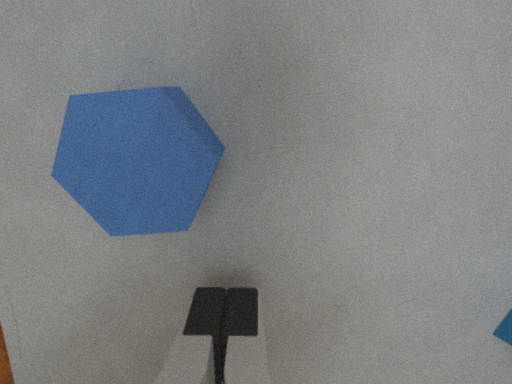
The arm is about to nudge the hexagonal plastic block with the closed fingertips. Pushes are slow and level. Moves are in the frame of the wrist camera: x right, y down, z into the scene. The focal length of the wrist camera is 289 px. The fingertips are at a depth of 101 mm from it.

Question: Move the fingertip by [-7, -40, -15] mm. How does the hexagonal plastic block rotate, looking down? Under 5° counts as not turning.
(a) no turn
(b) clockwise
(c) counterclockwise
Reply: c

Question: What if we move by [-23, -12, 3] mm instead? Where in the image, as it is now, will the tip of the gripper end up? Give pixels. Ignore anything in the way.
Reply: [164, 274]
